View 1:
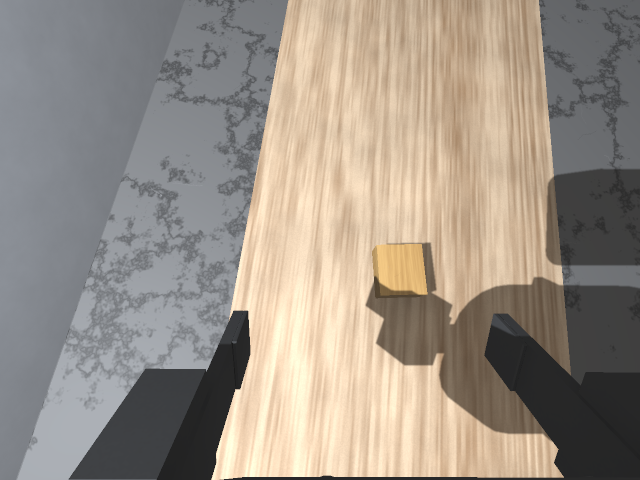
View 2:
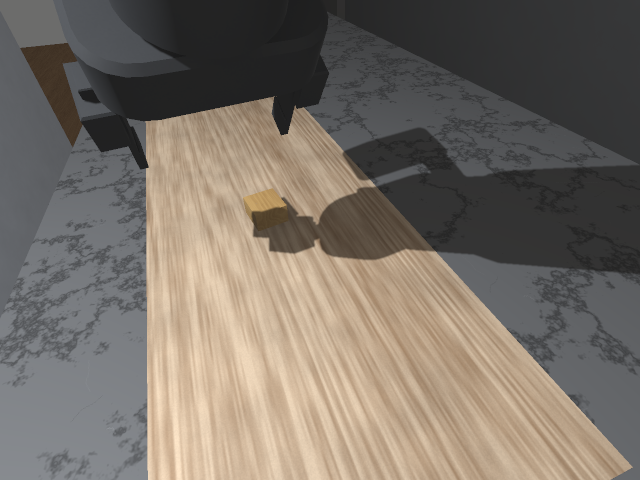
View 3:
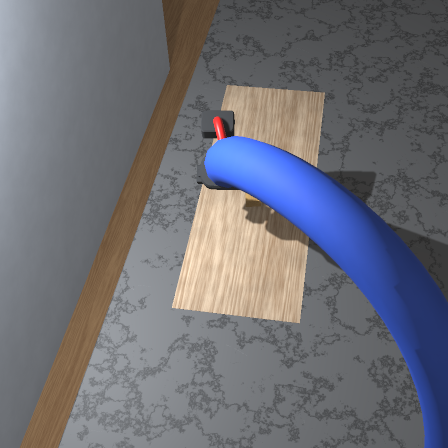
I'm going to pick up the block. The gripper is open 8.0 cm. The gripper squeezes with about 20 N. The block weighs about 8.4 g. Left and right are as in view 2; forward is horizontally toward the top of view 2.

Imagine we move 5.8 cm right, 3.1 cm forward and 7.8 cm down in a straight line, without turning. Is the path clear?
Yes.
